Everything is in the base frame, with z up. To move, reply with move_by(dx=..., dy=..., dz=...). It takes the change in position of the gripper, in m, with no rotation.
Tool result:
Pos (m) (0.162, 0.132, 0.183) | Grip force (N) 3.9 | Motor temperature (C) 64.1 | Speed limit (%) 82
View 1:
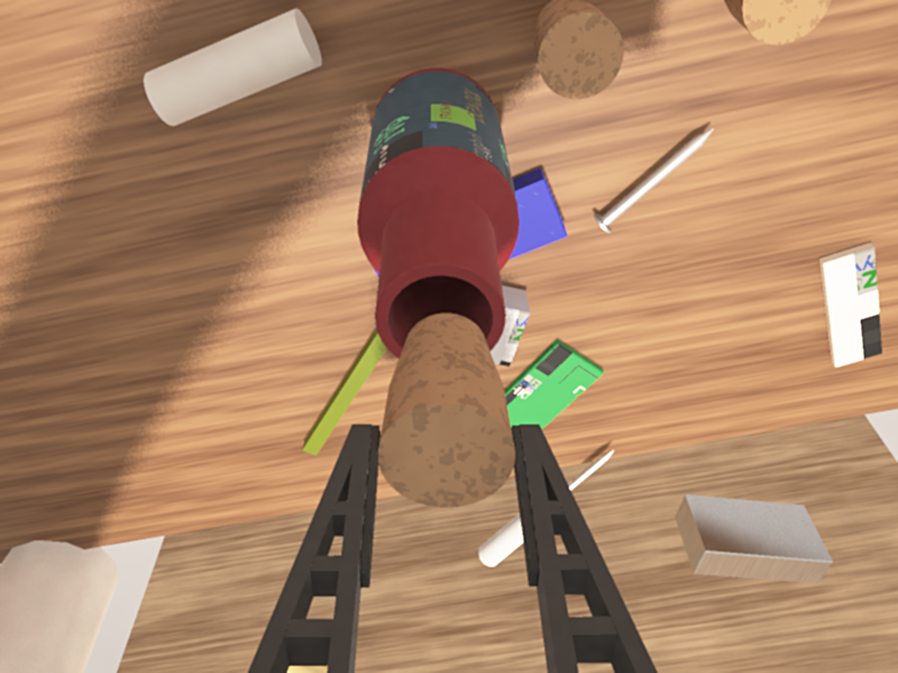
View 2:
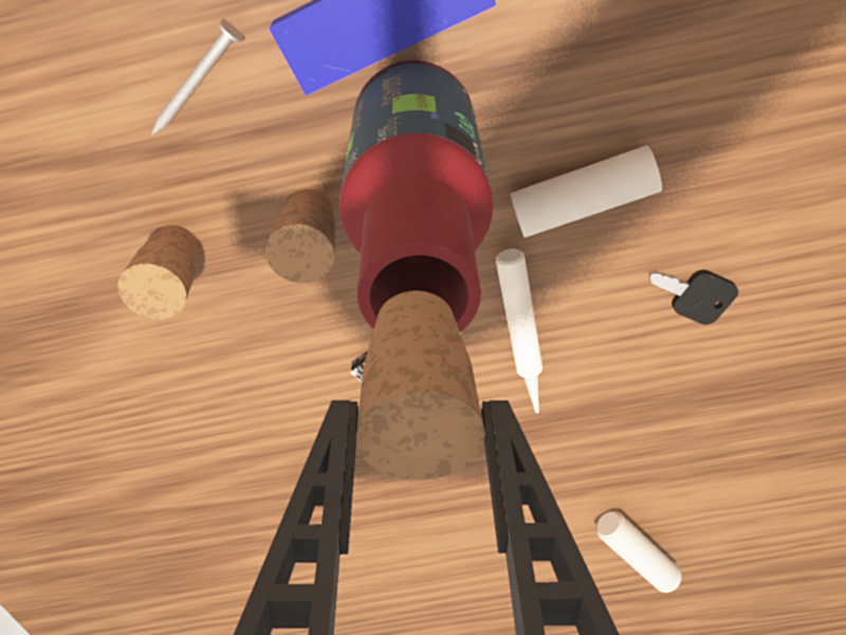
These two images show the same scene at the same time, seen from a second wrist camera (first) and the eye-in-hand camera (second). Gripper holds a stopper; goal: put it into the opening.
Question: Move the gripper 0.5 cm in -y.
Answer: move_by(dx=0.000, dy=-0.005, dz=0.000)

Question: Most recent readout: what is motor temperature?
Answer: 64.1 C
